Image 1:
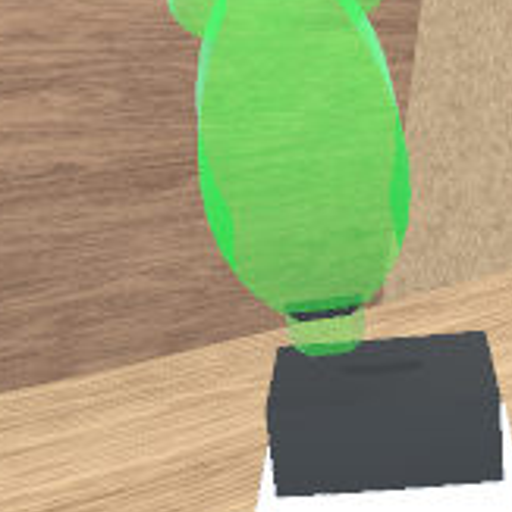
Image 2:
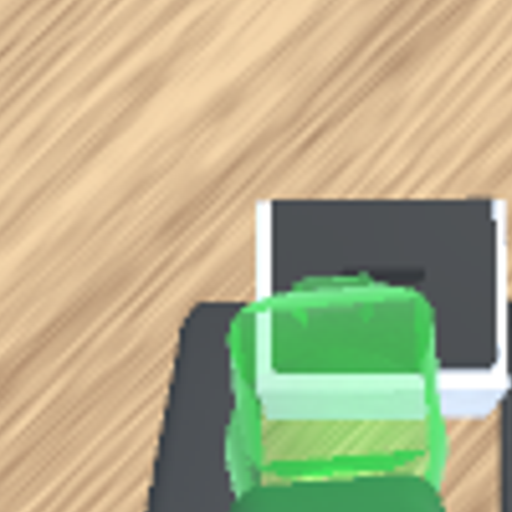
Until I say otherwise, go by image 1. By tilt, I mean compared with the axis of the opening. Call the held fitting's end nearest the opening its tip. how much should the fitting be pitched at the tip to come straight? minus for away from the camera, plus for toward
+27°

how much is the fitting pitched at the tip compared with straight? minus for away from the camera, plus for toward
-27°

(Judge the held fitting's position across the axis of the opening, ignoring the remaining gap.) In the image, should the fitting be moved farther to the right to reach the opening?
Yes

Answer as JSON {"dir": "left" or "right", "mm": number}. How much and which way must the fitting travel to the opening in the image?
{"dir": "right", "mm": 4.1}
